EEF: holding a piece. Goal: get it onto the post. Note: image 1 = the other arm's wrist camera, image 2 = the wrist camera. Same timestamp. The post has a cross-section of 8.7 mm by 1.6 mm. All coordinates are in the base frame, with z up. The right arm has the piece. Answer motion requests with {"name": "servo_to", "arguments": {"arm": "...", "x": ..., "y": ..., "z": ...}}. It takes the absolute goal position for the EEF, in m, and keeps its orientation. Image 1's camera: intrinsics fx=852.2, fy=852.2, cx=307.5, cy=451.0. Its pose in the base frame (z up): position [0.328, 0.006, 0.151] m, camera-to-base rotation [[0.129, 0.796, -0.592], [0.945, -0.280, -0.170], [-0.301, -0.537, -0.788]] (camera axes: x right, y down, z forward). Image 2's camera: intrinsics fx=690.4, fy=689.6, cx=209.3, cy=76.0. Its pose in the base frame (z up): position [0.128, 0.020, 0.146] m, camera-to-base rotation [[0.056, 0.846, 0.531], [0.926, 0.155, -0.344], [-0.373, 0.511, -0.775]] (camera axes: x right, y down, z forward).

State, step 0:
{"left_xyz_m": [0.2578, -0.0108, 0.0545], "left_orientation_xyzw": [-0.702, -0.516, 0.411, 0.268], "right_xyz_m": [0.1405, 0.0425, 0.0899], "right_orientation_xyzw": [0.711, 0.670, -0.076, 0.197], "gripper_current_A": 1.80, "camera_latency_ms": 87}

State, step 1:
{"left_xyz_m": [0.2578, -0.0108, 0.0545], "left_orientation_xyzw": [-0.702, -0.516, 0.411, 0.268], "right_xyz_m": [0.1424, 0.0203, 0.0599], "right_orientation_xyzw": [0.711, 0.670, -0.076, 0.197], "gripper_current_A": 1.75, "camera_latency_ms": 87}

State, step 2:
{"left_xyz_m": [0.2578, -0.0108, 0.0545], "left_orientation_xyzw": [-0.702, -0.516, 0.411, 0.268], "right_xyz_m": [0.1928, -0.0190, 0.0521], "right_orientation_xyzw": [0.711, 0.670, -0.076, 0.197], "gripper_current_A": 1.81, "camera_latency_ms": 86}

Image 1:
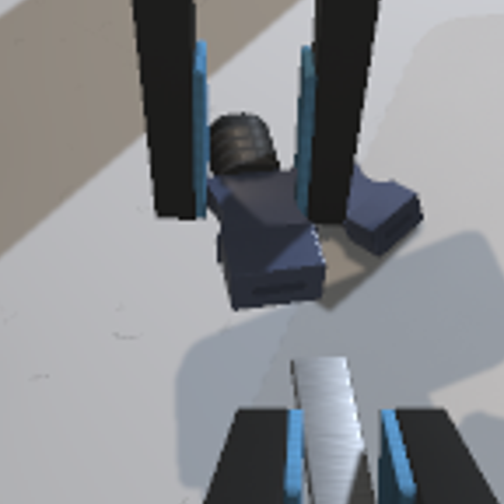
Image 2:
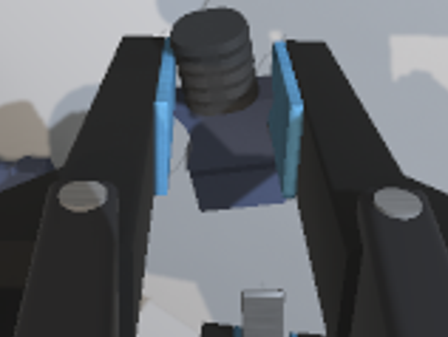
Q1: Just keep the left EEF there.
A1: {"name": "servo_to", "arguments": {"arm": "left", "x": 0.2578, "y": -0.0108, "z": 0.0545}}
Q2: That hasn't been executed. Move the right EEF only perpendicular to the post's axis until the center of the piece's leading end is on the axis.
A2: {"name": "servo_to", "arguments": {"arm": "right", "x": 0.1927, "y": -0.0138, "z": 0.0551}}
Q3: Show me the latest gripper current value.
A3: 1.81 A
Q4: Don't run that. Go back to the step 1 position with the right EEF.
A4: {"name": "servo_to", "arguments": {"arm": "right", "x": 0.1424, "y": 0.0203, "z": 0.0599}}
